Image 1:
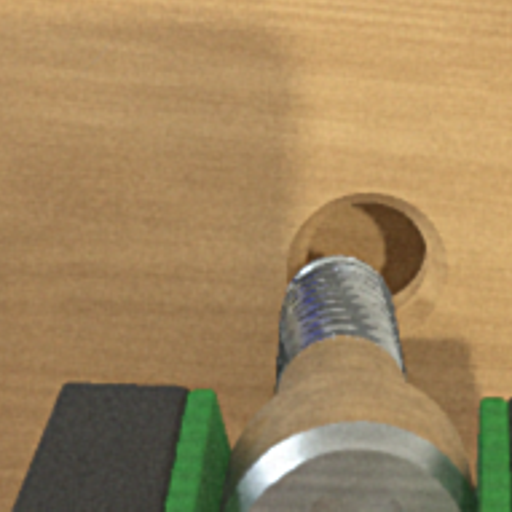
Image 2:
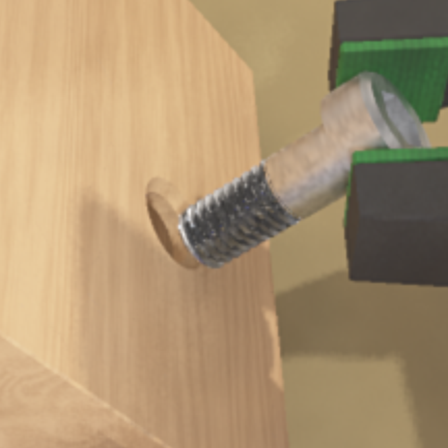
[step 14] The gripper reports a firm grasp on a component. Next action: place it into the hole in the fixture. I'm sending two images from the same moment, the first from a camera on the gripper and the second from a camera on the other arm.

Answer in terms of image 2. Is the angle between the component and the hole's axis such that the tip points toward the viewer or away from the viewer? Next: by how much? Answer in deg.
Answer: away, 3°

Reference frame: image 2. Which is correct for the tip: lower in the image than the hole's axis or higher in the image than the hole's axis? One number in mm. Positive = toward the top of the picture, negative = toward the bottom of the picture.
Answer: -4

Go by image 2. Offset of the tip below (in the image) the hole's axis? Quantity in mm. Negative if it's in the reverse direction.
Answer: +4

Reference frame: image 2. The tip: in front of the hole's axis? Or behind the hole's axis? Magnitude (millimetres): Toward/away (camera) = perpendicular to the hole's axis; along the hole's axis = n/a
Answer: 0 mm

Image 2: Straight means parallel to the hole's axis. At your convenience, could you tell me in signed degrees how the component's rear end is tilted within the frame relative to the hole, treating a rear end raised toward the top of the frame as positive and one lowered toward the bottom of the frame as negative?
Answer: +6°

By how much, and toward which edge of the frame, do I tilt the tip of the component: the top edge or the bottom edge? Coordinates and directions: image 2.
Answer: 6° toward the top edge
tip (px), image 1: (337, 309)
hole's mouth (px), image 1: (367, 269)
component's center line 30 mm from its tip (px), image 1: (346, 476)
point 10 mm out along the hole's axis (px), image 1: (367, 320)
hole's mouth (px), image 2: (175, 222)
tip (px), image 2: (198, 240)
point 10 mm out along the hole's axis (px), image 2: (224, 200)
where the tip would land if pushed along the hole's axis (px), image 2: (186, 245)
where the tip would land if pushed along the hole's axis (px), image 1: (337, 296)

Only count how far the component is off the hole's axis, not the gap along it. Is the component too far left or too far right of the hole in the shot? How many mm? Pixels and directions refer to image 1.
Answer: Left, 3 mm

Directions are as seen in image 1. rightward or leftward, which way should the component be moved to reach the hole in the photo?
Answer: rightward
